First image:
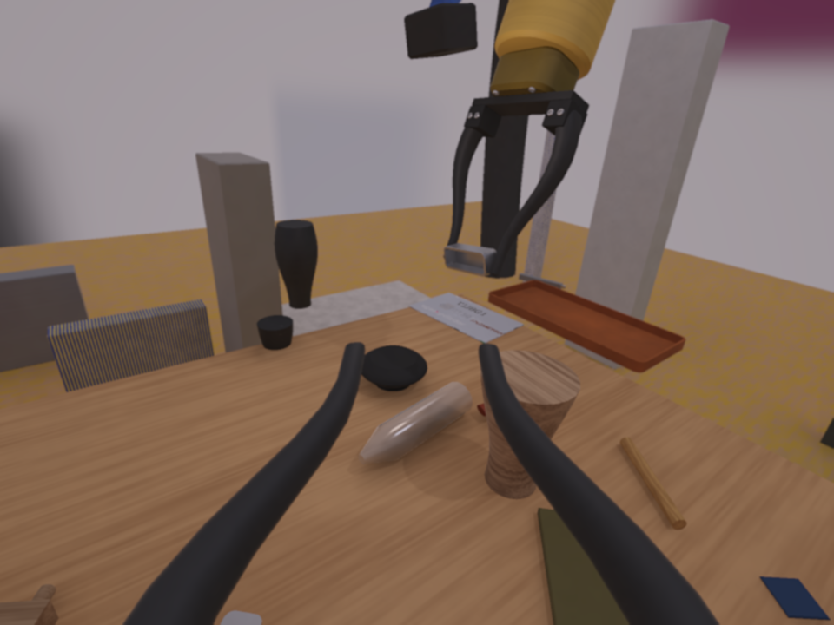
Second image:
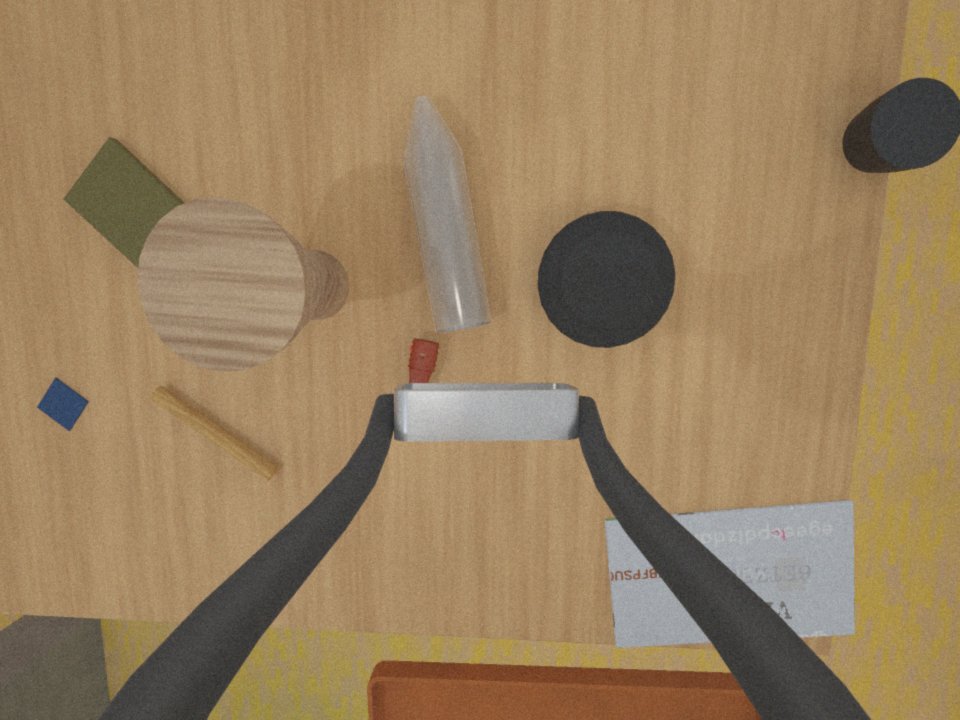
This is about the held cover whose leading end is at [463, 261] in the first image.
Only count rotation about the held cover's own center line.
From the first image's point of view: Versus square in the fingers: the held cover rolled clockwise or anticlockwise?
Anticlockwise
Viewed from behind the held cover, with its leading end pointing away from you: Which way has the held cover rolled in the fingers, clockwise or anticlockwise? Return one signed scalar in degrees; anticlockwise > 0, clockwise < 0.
-4.7
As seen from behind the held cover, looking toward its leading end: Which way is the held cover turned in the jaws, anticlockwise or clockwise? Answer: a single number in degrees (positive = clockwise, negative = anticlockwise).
4.7
